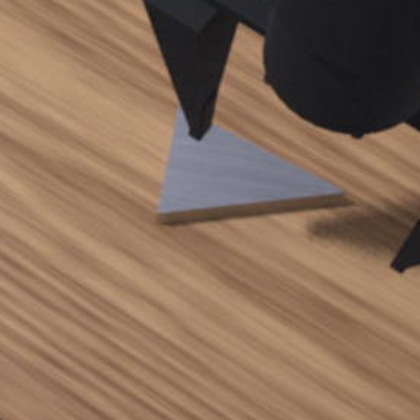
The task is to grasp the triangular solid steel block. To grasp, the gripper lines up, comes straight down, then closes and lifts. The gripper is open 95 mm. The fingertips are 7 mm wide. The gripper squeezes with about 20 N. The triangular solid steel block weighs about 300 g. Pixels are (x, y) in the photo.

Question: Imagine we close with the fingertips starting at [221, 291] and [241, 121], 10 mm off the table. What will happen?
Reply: It's held firmly, and lifts cleanly.
